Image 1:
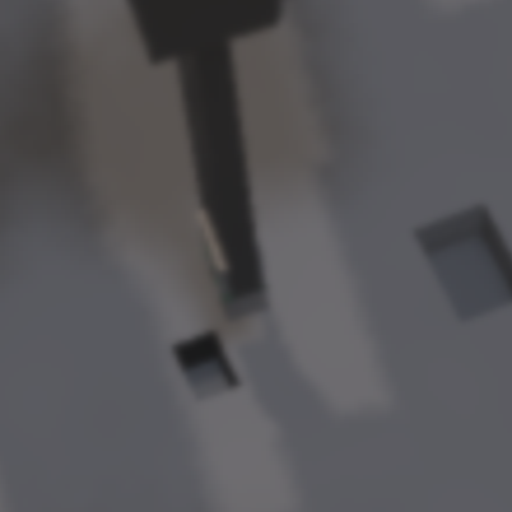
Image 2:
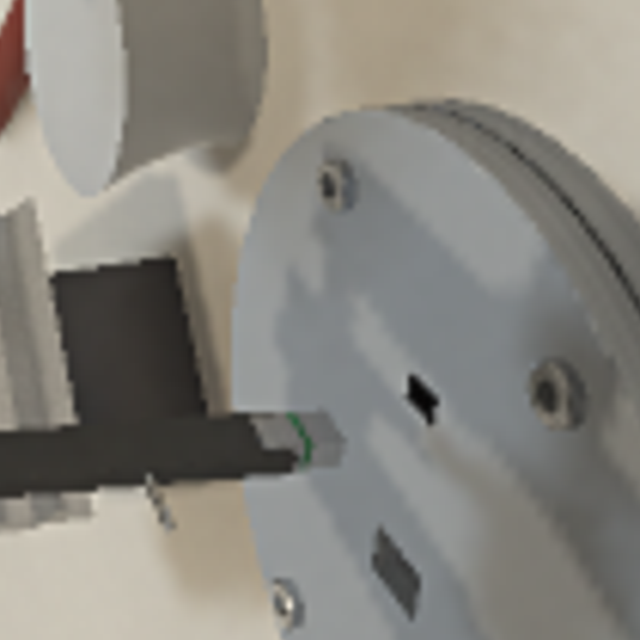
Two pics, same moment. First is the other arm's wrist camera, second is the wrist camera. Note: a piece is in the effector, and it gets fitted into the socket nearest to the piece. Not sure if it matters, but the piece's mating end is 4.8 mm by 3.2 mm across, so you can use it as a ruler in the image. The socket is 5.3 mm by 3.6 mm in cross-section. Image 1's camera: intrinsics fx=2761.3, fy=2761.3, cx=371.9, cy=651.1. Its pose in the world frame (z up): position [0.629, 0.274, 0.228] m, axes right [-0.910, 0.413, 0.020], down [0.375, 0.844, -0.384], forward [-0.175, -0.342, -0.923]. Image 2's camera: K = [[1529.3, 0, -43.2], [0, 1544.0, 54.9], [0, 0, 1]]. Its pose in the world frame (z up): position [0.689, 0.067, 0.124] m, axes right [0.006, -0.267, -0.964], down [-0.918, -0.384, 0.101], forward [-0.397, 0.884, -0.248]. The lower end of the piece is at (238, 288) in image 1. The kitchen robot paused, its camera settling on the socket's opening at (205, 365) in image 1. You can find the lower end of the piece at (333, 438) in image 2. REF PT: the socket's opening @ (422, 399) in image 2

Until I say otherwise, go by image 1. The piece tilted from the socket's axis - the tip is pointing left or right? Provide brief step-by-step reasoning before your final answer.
Tip at (238, 288)
30 mm back along its center line: (206, 79)
If it were straight, that would be at (226, 46)
The difference has a component of 22.0 px left
At about 16.0 px/mm, that's 22.0 / 16.0 = 1.4 mm
Its rear end leans asin(1.4 / 30) = 3° that way, so its tip points right
Answer: right

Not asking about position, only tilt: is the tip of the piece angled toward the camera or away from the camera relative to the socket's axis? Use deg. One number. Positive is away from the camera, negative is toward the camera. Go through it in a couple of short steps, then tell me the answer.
Tip at (238, 288)
30 mm back along its center line: (206, 79)
If it were straight, that would be at (226, 46)
The difference has a component of 30.9 px toward the camera
At about 13.45 px/mm, that's 30.9 / 13.45 = 2.3 mm
Its rear end leans asin(2.3 / 30) = 4° that way, so its tip points away from the camera
Answer: 4
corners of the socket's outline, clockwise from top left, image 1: (170, 346), (214, 329), (241, 385), (197, 402)
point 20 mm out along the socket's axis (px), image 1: (195, 226)
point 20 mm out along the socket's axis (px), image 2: (242, 430)
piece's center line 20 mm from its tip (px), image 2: (147, 452)
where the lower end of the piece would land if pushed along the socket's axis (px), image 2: (418, 422)
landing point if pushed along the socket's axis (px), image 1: (241, 352)
